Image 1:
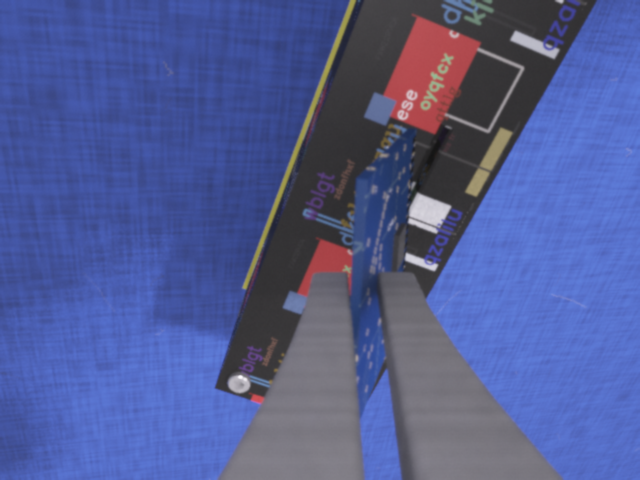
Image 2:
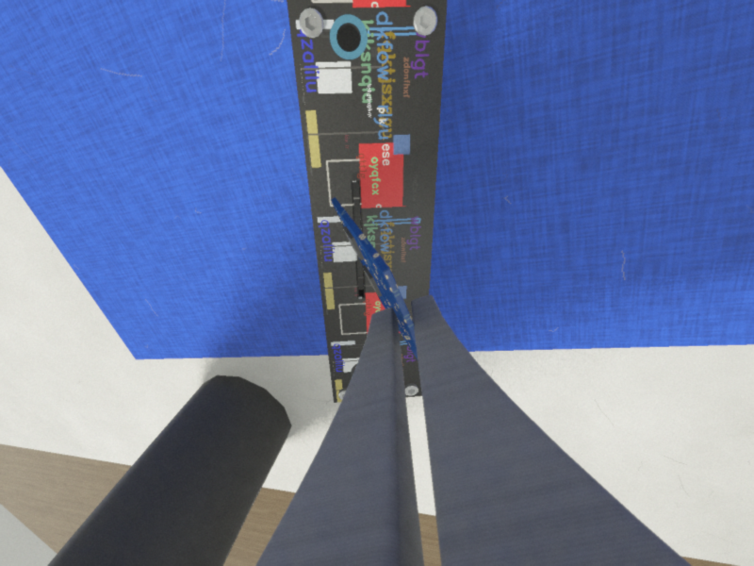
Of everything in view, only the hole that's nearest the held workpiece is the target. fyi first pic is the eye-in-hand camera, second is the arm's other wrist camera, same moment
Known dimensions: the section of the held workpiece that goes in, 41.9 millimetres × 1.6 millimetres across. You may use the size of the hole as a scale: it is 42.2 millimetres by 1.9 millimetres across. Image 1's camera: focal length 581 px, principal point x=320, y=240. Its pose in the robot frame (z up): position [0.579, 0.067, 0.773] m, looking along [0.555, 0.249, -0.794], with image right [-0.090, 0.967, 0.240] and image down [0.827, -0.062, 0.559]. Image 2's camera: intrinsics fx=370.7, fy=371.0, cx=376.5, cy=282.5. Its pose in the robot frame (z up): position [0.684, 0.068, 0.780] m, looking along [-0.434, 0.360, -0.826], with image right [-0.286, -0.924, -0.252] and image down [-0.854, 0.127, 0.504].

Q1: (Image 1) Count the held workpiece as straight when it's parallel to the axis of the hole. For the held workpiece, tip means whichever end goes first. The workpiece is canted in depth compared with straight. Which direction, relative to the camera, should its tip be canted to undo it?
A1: Toward the camera
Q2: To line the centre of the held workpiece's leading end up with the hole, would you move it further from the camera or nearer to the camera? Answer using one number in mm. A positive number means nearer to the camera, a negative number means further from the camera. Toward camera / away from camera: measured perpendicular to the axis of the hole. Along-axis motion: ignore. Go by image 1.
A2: 0.0
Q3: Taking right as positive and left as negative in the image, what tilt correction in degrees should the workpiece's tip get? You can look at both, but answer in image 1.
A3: -12°
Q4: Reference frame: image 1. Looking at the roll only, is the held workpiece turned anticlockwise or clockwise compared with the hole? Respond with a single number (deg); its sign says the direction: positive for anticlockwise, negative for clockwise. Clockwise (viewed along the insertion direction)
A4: +21
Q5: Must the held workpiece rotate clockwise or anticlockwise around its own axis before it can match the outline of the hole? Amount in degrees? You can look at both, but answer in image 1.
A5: 21 degrees clockwise
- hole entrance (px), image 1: x=402, y=214
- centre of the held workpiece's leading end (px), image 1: x=404, y=228
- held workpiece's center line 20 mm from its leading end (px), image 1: x=384, y=264
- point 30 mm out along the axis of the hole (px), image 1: x=412, y=289
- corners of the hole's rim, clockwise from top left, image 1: x=441, y=125, x=450, y=129, x=368, y=290, x=361, y=287
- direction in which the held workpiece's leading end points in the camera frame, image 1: [0.30, -0.33, 0.89]
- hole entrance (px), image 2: x=359, y=245
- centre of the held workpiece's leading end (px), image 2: x=359, y=254
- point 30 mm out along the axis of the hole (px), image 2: x=362, y=293
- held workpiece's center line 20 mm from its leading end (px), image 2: x=382, y=287
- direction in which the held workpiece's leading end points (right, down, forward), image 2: [-0.34, -0.51, 0.79]
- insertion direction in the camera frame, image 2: [-0.07, -0.51, 0.85]
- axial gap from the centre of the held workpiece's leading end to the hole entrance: 6.9 mm
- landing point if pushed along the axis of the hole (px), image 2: x=359, y=245
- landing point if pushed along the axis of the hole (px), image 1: x=402, y=214
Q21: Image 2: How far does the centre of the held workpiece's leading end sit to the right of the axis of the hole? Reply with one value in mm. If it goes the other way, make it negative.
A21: 0.0
